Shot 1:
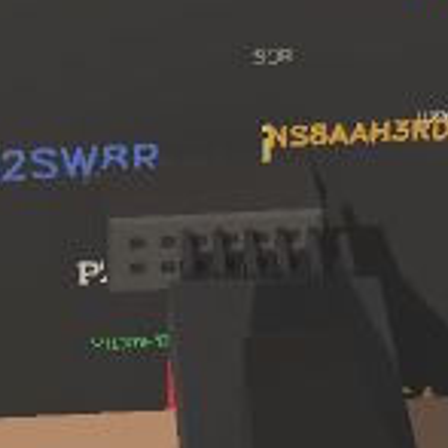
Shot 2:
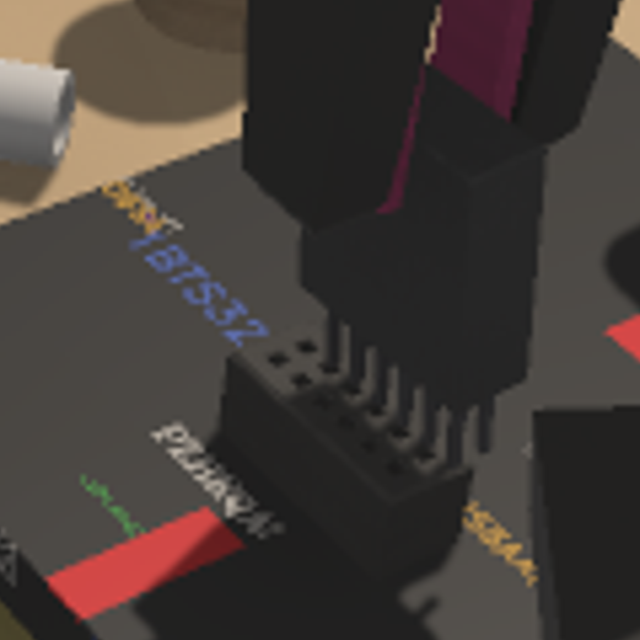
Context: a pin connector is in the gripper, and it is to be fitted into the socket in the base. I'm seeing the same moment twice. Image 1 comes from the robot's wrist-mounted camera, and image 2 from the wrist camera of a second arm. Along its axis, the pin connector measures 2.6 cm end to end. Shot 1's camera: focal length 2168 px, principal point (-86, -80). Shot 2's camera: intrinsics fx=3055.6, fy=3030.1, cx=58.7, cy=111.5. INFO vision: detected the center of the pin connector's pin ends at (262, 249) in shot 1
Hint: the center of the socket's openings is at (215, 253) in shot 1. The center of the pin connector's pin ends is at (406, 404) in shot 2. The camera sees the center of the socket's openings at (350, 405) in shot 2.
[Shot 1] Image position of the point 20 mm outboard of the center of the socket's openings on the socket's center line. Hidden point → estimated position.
(252, 418)

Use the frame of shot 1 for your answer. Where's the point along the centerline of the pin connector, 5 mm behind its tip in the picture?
(269, 292)

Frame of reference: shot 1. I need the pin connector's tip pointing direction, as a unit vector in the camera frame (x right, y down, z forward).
[0.02, -0.56, 0.83]

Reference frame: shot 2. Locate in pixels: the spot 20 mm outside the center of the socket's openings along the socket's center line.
(390, 175)

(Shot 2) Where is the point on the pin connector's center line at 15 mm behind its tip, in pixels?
(416, 234)

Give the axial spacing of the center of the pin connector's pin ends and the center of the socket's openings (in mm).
2.0

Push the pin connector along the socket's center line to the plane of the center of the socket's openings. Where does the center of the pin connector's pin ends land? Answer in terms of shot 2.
(402, 427)

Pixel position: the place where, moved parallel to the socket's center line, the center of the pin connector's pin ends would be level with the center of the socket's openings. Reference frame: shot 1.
(258, 234)

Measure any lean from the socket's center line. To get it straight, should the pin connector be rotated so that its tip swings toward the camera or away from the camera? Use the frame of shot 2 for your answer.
Toward the camera

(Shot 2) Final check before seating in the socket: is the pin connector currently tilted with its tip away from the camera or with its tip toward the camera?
It is tilted with its tip 2.0° away from the camera.

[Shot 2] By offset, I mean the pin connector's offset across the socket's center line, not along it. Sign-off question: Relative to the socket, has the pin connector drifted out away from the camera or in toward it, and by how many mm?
In toward the camera, 1.2 mm

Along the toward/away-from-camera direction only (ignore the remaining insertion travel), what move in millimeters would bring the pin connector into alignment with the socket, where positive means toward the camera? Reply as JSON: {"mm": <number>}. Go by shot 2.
{"mm": -1.2}

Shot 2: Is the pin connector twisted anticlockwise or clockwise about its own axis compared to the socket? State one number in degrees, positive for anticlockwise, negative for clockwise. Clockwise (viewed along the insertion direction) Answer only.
-0.6

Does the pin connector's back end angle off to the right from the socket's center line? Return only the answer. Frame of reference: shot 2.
No
